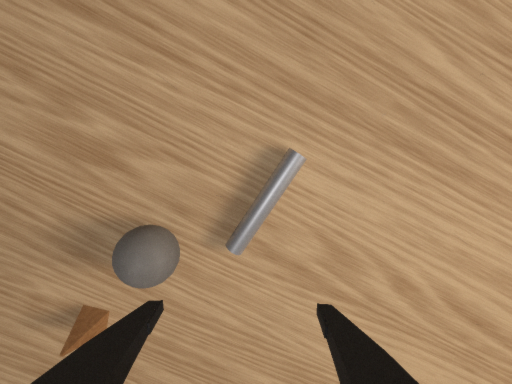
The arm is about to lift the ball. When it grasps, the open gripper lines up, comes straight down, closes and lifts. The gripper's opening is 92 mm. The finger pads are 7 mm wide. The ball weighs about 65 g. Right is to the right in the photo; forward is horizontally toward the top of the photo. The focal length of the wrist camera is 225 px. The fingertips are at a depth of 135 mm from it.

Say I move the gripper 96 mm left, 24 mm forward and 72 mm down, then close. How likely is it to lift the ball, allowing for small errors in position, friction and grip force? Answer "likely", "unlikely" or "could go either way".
unlikely

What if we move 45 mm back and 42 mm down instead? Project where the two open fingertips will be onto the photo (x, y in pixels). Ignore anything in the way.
[189, 315] and [300, 317]

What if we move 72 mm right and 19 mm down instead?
[280, 286] and [416, 289]
